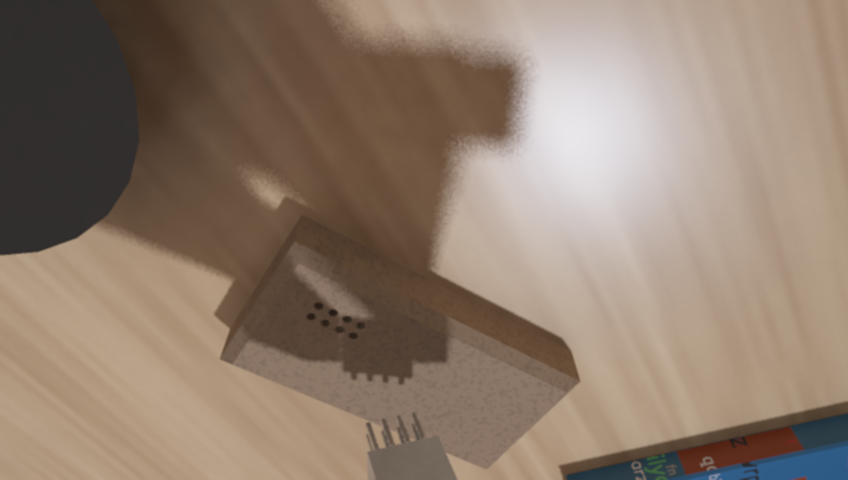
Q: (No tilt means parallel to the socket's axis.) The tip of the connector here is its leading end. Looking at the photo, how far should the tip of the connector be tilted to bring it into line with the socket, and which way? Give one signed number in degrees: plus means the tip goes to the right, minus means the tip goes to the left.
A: 17°
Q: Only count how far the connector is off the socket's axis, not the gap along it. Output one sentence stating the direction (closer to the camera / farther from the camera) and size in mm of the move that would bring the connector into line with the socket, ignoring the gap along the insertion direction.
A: Move it 14.2 mm closer to the camera.
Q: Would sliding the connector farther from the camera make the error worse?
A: Yes
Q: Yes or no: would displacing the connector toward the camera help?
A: Yes
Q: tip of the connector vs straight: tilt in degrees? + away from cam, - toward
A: +4°
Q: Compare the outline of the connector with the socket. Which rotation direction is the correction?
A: Clockwise
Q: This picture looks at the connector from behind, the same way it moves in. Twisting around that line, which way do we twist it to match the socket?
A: Clockwise.
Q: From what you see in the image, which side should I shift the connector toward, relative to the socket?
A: The left
